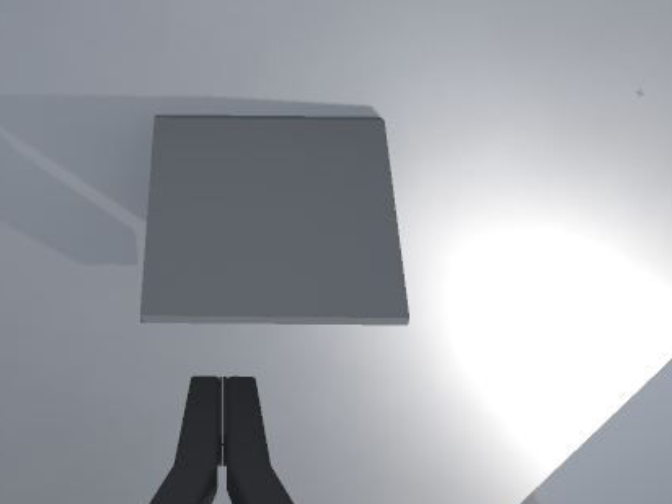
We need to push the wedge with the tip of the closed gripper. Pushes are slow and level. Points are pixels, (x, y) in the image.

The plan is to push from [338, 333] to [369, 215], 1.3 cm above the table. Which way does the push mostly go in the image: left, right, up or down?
up

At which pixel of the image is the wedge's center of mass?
[268, 218]

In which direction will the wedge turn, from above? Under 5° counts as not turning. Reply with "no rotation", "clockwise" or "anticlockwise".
anticlockwise
